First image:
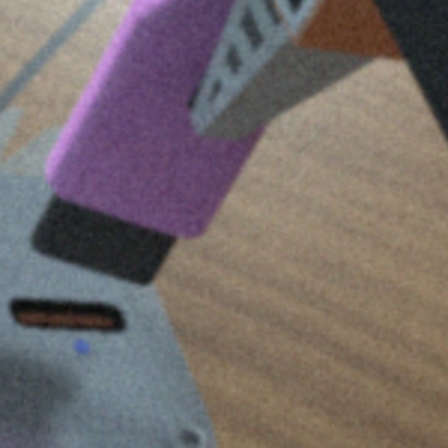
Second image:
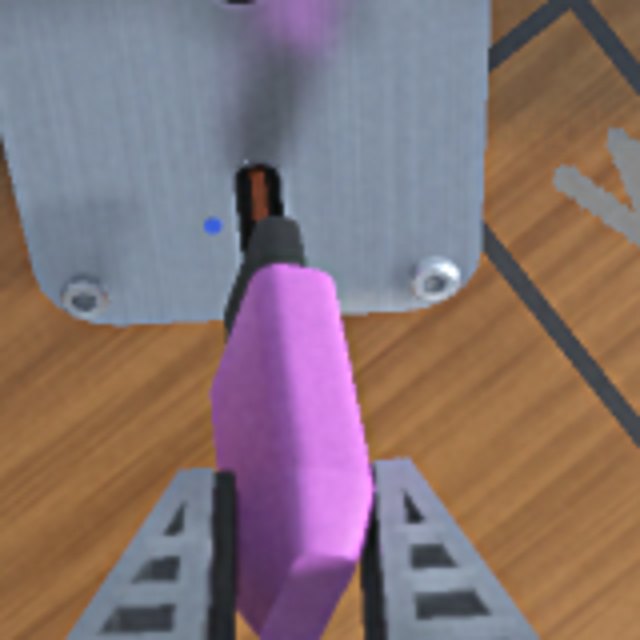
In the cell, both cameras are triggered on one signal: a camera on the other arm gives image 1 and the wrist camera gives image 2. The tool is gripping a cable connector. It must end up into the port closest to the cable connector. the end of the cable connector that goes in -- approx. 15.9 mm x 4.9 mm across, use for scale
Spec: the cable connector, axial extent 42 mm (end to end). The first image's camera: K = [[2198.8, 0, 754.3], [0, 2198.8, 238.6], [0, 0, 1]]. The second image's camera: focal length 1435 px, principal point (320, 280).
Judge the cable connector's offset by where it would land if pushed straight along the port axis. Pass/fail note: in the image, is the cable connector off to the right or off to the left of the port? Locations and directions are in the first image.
Off to the left

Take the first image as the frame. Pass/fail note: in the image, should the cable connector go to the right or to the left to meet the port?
To the right

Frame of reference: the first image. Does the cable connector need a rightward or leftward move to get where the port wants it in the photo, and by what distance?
Rightward, 1.4 mm

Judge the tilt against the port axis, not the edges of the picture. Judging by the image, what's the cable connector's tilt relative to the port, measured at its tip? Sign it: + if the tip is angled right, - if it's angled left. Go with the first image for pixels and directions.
3°

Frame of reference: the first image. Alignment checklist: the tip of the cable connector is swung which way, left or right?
right

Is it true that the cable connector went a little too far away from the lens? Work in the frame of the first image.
No

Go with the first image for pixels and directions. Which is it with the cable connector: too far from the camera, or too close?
Too close to the camera, 1.0 mm.

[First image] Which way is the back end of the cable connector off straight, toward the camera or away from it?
Away from the camera, by 5°.

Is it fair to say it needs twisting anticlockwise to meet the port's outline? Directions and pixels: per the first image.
Yes

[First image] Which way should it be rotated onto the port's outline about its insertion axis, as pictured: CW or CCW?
CCW

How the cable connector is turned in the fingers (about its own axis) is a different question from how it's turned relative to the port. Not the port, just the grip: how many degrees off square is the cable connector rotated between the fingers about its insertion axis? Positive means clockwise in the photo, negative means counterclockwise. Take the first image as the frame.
20°

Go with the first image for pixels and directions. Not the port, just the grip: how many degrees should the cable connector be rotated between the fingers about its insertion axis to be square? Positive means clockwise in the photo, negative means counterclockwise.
-20°

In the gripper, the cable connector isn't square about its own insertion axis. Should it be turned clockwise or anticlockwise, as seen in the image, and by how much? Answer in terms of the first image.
anticlockwise, 20°
